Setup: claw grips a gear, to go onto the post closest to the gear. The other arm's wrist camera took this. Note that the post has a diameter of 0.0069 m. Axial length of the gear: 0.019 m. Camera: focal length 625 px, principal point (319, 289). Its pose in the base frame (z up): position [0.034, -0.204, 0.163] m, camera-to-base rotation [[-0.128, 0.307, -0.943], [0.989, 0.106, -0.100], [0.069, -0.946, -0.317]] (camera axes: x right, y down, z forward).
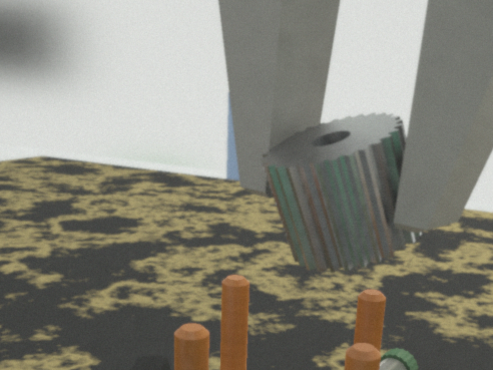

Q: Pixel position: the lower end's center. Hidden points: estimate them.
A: (357, 237)
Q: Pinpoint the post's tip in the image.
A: (363, 347)
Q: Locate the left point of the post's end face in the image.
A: (353, 346)
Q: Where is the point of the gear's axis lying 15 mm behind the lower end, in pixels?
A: (336, 161)
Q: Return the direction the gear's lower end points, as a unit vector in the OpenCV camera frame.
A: [0.27, 0.84, 0.47]
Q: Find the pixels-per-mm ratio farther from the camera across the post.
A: 2.1
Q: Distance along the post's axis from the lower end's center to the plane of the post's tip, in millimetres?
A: 21 mm
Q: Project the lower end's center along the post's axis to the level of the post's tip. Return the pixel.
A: (347, 342)
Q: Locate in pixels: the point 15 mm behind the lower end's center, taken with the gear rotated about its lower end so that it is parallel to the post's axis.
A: (364, 155)
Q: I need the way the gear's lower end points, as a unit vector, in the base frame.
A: [-0.21, 0.31, -0.93]
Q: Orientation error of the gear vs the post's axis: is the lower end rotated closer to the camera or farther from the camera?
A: farther
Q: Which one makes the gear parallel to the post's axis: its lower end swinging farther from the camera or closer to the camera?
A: closer
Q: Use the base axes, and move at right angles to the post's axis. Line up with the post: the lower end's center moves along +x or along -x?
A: +x
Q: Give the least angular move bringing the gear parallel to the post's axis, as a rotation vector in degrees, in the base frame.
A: [-18, -13, 0]
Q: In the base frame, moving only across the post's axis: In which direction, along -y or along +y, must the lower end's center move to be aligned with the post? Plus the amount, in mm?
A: +y, 3 mm
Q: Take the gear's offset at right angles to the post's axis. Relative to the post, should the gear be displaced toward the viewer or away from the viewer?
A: Toward the viewer
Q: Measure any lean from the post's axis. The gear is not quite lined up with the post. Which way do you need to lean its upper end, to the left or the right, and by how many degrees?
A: To the right, 18.3°
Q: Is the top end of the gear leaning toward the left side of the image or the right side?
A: Left side
